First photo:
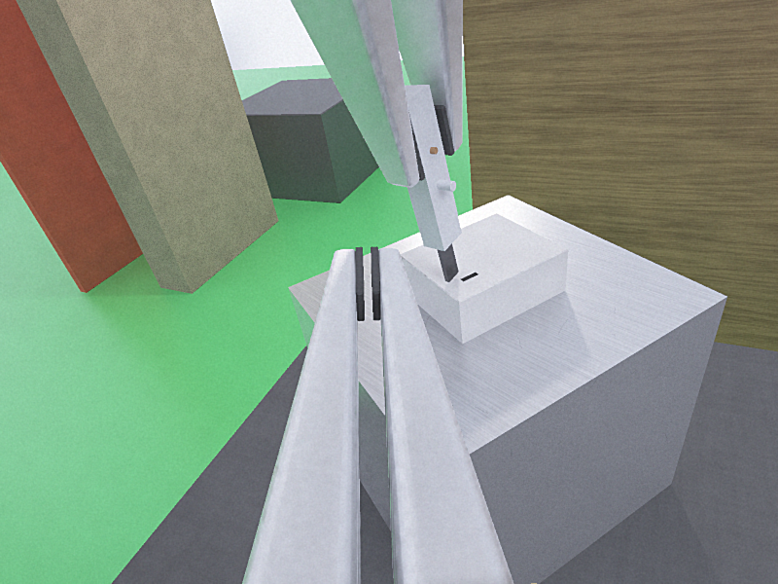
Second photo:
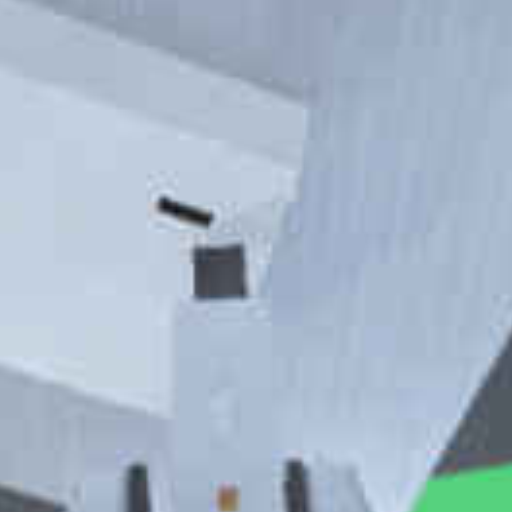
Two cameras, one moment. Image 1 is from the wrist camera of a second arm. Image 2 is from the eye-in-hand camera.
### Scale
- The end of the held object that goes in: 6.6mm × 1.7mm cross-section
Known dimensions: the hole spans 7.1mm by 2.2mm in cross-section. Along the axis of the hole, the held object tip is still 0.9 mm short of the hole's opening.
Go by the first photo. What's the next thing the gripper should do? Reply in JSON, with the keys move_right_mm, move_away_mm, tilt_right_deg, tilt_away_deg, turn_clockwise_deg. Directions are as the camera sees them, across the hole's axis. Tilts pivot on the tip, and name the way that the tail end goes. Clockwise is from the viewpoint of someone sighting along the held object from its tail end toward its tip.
{"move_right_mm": 6.3, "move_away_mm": 0.5, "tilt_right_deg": 7, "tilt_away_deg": 4, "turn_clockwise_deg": 21}
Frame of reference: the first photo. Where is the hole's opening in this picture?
(469, 276)
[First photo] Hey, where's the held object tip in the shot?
(452, 276)
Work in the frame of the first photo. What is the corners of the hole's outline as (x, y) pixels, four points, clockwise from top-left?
(459, 279), (475, 271), (479, 274), (463, 281)
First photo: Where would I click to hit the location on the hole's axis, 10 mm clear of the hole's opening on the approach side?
(468, 254)
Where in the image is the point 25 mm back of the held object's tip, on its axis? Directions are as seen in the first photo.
(438, 221)
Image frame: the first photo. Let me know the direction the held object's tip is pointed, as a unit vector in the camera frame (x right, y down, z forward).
[0.27, 0.74, 0.61]
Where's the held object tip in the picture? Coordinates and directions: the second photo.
(219, 251)
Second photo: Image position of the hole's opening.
(184, 212)
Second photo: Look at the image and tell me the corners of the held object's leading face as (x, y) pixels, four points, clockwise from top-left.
(192, 247), (244, 244), (245, 255), (193, 258)
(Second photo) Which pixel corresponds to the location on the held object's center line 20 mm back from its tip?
(222, 345)
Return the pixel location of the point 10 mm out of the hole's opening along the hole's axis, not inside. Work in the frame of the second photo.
(174, 252)
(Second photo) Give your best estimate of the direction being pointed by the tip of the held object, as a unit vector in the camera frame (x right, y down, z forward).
[-0.05, -0.73, 0.68]
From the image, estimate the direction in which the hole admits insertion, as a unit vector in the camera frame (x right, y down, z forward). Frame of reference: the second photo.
[0.08, -0.69, 0.72]
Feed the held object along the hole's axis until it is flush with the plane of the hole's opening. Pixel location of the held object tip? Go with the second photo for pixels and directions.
(219, 247)
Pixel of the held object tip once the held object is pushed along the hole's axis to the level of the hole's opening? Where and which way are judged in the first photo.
(452, 279)
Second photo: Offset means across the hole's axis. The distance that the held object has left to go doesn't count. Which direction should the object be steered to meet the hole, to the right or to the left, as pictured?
It should be steered to the left.
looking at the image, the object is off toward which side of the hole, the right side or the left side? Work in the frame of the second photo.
the right side
